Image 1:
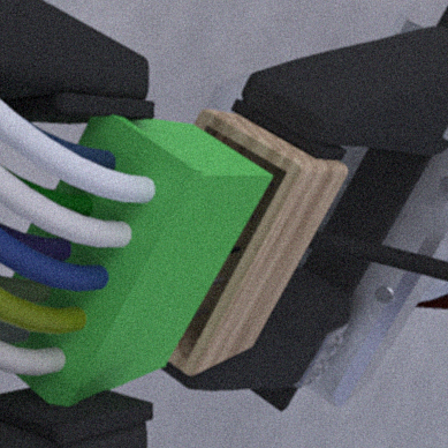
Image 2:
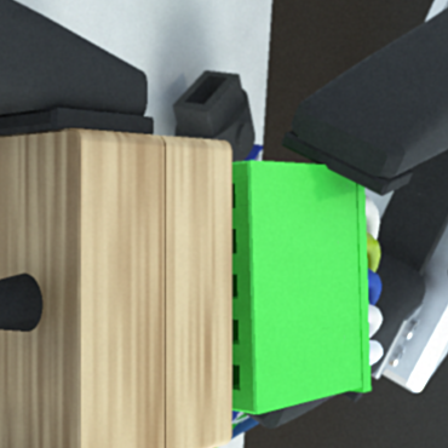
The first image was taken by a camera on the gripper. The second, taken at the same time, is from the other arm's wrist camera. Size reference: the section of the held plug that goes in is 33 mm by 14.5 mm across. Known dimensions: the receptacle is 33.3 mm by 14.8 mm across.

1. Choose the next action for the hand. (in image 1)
It's lined up and straight, so guide it straight in.

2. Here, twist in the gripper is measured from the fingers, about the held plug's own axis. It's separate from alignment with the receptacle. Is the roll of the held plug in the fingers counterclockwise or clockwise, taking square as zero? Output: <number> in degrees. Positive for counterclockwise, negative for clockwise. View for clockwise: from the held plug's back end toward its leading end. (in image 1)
-31
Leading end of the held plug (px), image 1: [179, 246]
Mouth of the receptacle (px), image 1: [196, 243]
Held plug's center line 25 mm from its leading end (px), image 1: [86, 262]
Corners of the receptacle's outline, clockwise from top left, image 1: [206, 124], [287, 172], [187, 360], [115, 308]
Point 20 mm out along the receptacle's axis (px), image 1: [131, 254]
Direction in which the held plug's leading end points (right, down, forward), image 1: [0.44, -0.04, 0.90]
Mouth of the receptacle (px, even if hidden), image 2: [179, 288]
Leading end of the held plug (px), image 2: [211, 285]
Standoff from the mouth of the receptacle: 6.1 mm
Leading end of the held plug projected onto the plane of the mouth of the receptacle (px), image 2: [179, 288]
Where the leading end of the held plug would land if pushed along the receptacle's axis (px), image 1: [197, 243]
